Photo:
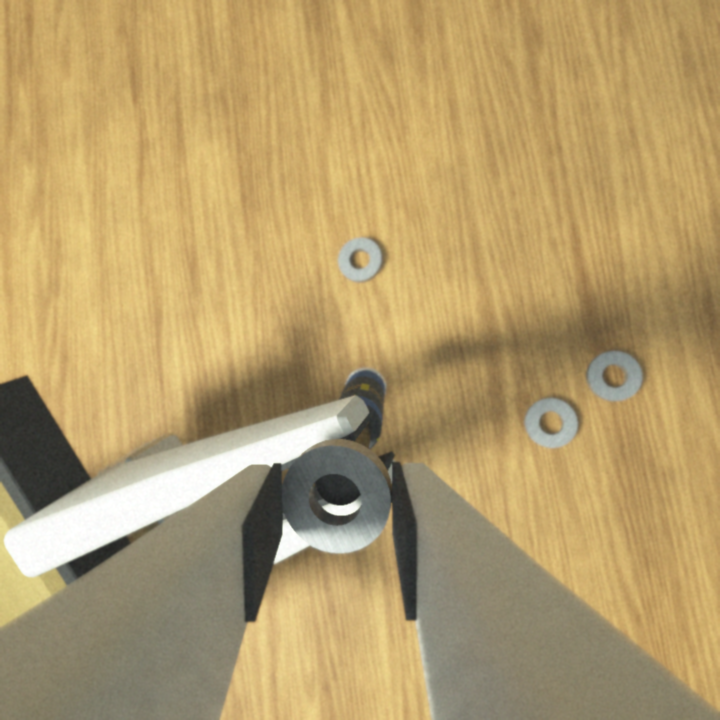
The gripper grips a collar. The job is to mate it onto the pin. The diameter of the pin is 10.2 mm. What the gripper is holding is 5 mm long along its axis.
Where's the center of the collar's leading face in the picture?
(339, 490)
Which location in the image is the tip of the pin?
(339, 483)
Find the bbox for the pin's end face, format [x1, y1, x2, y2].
[316, 461, 362, 506]
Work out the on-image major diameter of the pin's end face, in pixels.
47 px
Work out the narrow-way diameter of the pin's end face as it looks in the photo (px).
44 px
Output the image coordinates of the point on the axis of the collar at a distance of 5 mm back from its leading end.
(335, 499)
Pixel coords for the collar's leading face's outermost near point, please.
(353, 440)
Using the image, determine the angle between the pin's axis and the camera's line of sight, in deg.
23°
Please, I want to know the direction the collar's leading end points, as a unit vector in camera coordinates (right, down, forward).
[0.14, -0.12, 0.98]
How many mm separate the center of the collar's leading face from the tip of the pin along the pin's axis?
1.9 mm
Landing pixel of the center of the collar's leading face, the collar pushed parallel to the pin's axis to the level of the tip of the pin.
(340, 487)
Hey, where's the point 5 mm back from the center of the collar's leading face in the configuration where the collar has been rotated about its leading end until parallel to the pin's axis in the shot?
(337, 500)
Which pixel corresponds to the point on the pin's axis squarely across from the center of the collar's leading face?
(338, 487)
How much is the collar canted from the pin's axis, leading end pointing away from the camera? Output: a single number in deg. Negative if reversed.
+1
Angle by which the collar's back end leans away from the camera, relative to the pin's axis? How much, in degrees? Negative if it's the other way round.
-1
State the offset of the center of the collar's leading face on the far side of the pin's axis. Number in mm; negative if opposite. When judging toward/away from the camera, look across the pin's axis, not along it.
+0.6
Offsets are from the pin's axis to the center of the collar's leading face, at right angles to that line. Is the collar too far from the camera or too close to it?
Too far from the camera, by 0.6 mm.
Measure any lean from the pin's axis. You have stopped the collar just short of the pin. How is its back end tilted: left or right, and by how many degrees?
Left, 5°
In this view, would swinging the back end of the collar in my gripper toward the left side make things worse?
Yes
